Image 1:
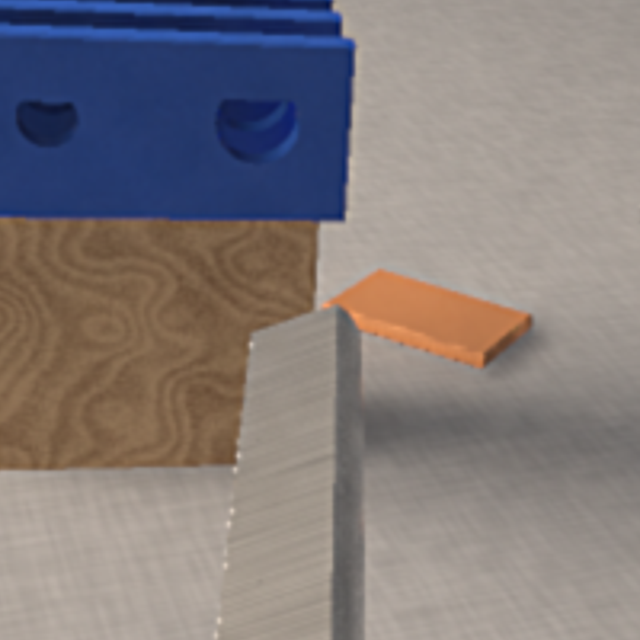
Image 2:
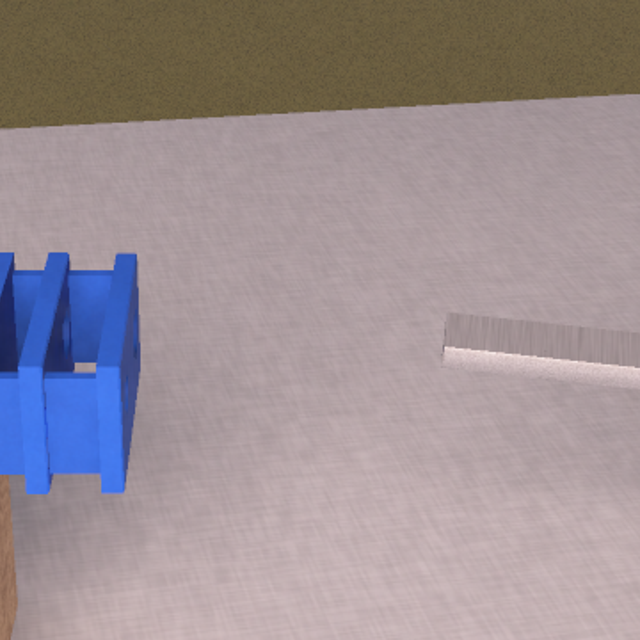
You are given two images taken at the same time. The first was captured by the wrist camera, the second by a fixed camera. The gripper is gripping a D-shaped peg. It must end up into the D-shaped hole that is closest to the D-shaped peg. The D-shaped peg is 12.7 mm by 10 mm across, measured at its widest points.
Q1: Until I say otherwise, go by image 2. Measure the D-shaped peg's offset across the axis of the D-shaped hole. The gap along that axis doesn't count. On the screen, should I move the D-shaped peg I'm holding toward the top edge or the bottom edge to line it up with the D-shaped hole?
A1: top
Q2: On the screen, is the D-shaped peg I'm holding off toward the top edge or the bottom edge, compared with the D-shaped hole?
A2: bottom
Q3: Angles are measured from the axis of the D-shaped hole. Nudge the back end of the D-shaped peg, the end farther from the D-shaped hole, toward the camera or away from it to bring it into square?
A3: Away from it
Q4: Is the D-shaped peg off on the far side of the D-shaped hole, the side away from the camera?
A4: Yes
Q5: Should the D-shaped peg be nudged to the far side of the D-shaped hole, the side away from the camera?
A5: No
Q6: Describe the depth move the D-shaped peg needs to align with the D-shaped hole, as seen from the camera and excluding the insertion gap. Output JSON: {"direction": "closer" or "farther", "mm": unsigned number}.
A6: {"direction": "closer", "mm": 1.0}
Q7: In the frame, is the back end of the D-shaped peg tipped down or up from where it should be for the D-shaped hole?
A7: down
